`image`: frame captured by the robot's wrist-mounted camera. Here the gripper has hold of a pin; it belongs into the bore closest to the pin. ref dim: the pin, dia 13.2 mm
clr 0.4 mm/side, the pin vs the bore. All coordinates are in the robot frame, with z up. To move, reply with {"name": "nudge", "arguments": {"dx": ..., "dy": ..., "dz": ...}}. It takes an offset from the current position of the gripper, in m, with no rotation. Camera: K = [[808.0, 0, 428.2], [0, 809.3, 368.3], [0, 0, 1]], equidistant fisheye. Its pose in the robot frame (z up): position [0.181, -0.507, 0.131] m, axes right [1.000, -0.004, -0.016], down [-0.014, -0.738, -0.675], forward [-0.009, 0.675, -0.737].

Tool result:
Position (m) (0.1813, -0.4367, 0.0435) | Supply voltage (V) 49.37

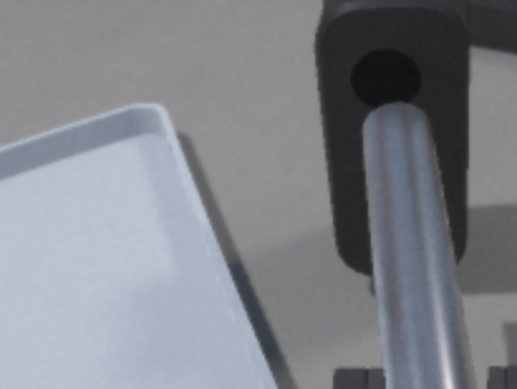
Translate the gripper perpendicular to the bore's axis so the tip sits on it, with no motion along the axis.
{"name": "nudge", "arguments": {"dx": -0.0022, "dy": 0.0000, "dz": 0.0055}}
